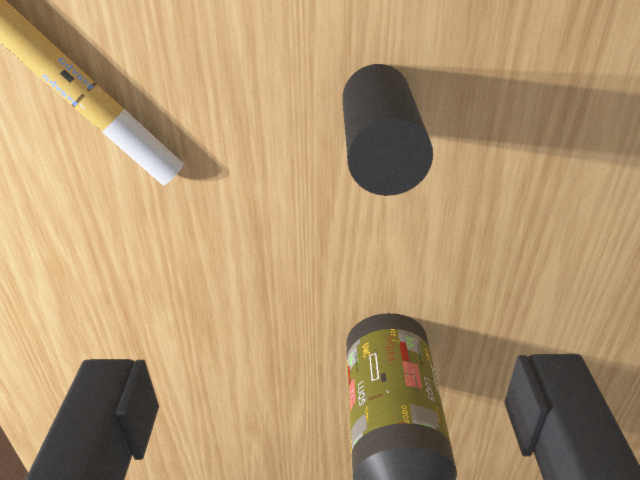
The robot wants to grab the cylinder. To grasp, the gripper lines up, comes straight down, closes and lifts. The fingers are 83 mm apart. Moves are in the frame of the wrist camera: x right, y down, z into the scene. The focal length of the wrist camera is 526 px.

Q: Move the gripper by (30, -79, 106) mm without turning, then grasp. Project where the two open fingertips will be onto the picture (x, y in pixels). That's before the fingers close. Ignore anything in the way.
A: (299, 136) and (491, 132)

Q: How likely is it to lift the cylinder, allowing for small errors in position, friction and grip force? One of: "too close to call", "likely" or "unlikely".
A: likely
